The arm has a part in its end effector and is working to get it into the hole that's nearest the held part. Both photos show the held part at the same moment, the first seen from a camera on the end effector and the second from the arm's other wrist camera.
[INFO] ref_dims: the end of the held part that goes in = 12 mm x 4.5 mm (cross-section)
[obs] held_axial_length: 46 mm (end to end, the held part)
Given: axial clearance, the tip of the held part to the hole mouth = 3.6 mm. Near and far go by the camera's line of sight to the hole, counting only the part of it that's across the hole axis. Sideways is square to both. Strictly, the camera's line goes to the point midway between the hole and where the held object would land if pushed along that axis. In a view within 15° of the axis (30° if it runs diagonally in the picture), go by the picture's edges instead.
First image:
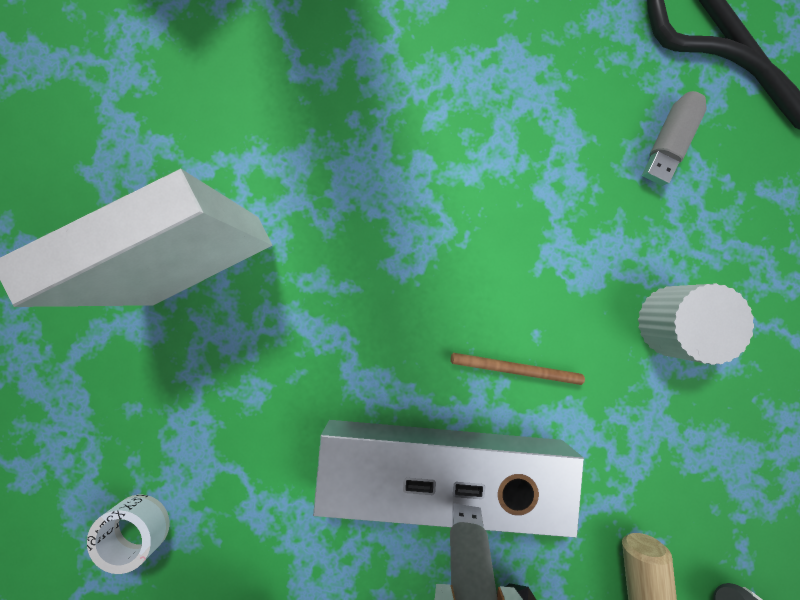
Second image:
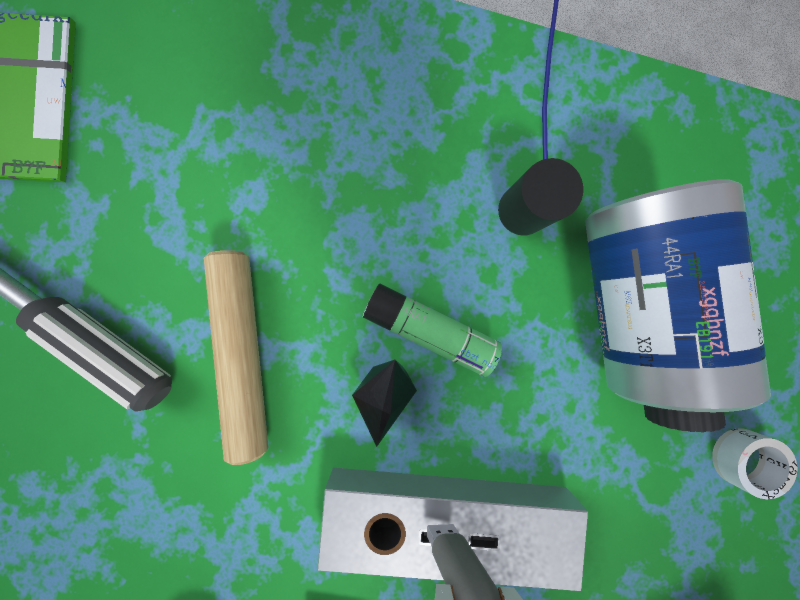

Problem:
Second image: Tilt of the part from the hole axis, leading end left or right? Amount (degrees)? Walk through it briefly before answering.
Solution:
Leading end at [440, 530]
30 mm back along its center line: [466, 579]
If it were straight, that would be at [453, 594]
The difference has a component of 15.8 px right
At about 2.94 px/mm, that's 15.8 / 2.94 = 5.4 mm
Its tail end leans asin(5.4 / 30) = 10° that way, so its leading end points left
=> Left, 10°

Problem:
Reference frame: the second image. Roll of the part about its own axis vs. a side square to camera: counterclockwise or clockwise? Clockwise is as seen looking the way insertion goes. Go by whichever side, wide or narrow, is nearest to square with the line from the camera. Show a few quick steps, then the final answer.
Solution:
Across its leading end, its midline runs from [426, 530] to [453, 529]
Square to the camera, that would run from [428, 538] to [451, 521]
So it's rolled about 32° clockwise
=> Clockwise

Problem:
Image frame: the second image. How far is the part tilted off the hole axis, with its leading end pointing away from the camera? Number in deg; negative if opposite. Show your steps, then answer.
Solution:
Leading end at [440, 530]
30 mm back along its center line: [466, 579]
If it were straight, that would be at [453, 594]
The difference has a component of 10.4 px towards the camera
At about 2.95 px/mm, that's 10.4 / 2.95 = 3.5 mm
Its tail end leans asin(3.5 / 30) = 7° that way, so its leading end points away from the camera
=> +7

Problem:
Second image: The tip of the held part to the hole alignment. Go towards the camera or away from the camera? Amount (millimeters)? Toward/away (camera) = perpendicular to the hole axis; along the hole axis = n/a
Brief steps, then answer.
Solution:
The second image: leading end at [440, 530], hole at [434, 538]
The first image: leading end at [466, 509], hole at [469, 490]
Let g be the gap along the axis, d the offset away from the second image's camera, and s the offset to the right in the second image
s ≈ 3.1 mm
In the second image it looks -2.4 mm out along the axis: 0.61 g + 0.8 d - 0.01 s = -2.4
In the first image it looks 6.1 mm out along the axis: 0.54 g - 0.82 d - 0.16 s = 6.1
Solving: g = 3.6 mm, d = -5.7 mm
=> Away, 5.7 mm
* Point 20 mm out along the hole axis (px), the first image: [481, 521]
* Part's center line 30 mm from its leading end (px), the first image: [472, 579]
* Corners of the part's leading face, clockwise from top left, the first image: [452, 502], [480, 507], [480, 516], [452, 512]
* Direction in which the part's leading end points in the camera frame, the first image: [0.14, -0.14, 0.98]
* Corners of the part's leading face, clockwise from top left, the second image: [427, 524], [453, 523], [453, 535], [426, 536]
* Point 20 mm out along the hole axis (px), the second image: [441, 577]
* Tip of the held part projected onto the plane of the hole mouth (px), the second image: [439, 524]
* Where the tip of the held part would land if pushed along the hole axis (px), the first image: [464, 504]

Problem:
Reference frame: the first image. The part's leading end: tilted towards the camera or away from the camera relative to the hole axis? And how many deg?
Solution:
Towards, 5°

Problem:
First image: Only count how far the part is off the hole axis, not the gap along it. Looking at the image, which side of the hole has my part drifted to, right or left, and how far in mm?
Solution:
Left, 4.0 mm

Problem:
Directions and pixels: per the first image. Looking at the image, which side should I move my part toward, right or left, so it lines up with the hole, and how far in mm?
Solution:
Right, 4.0 mm
